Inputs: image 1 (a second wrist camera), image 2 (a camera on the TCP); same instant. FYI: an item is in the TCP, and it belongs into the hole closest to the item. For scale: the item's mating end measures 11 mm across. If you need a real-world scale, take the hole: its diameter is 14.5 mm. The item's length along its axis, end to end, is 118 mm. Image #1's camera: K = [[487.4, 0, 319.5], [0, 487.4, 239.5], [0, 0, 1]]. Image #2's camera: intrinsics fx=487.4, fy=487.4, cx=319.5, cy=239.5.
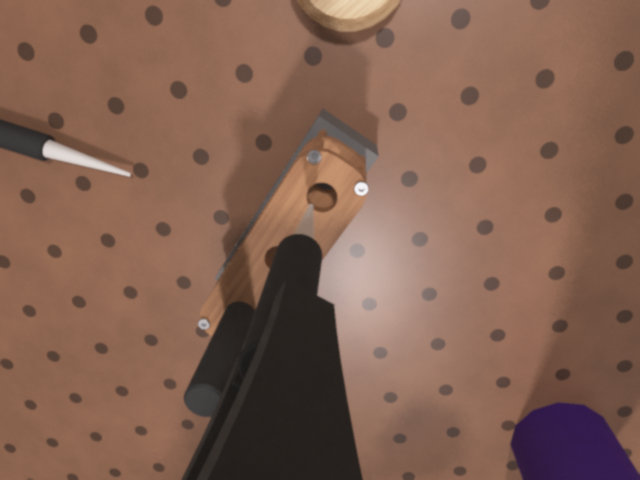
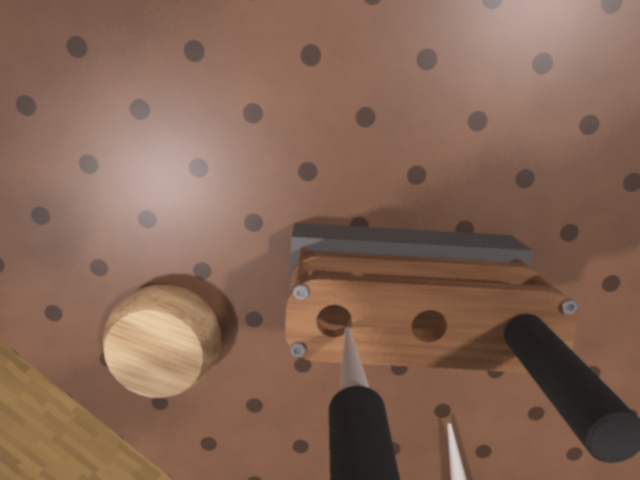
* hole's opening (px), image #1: (321, 197)
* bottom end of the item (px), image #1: (311, 206)
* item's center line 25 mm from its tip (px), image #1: (306, 226)
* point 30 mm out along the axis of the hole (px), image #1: (316, 220)
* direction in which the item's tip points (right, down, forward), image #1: [0.06, -0.40, 0.92]
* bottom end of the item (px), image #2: (347, 329)
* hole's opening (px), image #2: (334, 321)
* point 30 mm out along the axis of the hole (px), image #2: (336, 359)
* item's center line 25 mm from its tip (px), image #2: (351, 361)
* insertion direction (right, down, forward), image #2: [0.00, -0.28, 0.96]
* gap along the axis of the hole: 2 mm
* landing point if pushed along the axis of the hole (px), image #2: (347, 326)
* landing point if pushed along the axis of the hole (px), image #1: (311, 204)
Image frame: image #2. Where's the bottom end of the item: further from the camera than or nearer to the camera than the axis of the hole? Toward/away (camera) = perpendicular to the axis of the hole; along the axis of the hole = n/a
further
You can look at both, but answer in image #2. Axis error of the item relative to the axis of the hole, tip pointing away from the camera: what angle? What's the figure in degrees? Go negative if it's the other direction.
1
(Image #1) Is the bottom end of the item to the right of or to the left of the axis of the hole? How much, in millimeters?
4 mm left
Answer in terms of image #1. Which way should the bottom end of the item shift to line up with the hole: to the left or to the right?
right
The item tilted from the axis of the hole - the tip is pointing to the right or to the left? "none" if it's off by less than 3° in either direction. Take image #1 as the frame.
none
